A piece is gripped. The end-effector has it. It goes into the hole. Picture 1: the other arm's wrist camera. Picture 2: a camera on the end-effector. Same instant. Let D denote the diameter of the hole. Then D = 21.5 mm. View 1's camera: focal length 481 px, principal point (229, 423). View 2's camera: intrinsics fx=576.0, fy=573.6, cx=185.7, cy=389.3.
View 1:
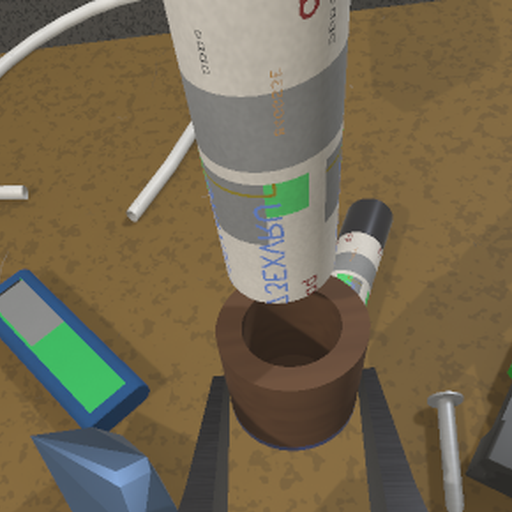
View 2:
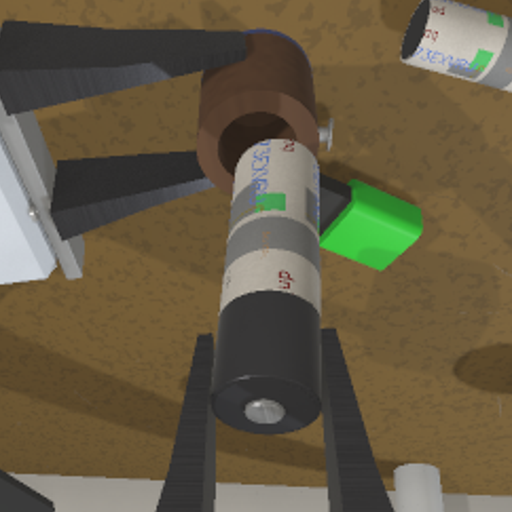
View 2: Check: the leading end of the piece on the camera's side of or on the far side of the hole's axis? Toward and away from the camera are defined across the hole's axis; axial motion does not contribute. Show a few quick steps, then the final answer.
View 2: tip at (276, 175), hole at (257, 148)
View 1: tip at (280, 260), hole at (291, 325)
Let g be the gap along the axis, d the offset away from view 2's camera, and s the offset to the right in view 2
s ≈ 4.8 mm
In view 2 it looks 6.5 mm out along the axis: 0.58 g + 0.81 d - 0.02 s = 6.5
In view 1 it looks -1.8 mm across the axis (right is positive): 1.0 d - 0.01 s = -1.8
Solving: g = 13.8 mm, d = -1.8 mm
Final answer: camera's side
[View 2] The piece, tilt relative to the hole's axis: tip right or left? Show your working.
Tip at (276, 175)
50 mm back along its center line: (268, 327)
If it were straight, that would be at (283, 331)
The difference has a component of 14.5 px left
At about 4.88 px/mm, that's 14.5 / 4.88 = 3.0 mm
Its tail end leans asin(3.0 / 50) = 3° that way, so its tip points right
Final answer: right
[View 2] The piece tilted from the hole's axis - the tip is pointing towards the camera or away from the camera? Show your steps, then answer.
Tip at (276, 175)
50 mm back along its center line: (268, 327)
If it were straight, that would be at (283, 331)
The difference has a component of 4.5 px towards the camera
At about 2.96 px/mm, that's 4.5 / 2.96 = 1.5 mm
Its tail end leans asin(1.5 / 50) = 2° that way, so its tip points away from the camera
Final answer: away
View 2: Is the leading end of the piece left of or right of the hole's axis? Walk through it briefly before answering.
Tip at (276, 175), hole at (257, 148)
Gap along the axis ≈ 13.9 mm
Pushed straight in, it lands at (275, 141)
Its miss has a component of 18.3 px right
Scale that way ≈ 3.77 px/mm
Offset = 18.3 / 3.77 = 4.9 mm
Final answer: right
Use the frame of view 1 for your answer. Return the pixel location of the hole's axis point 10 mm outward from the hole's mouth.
(290, 292)
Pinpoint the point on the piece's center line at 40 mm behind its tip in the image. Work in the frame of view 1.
(259, 22)
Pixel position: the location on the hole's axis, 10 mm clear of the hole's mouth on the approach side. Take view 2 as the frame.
(257, 172)
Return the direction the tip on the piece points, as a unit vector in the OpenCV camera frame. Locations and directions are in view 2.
[0.12, -0.83, 0.54]
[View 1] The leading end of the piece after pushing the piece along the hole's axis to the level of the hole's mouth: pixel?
(282, 308)
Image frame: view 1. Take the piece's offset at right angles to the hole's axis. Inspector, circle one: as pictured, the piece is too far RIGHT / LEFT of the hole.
Left
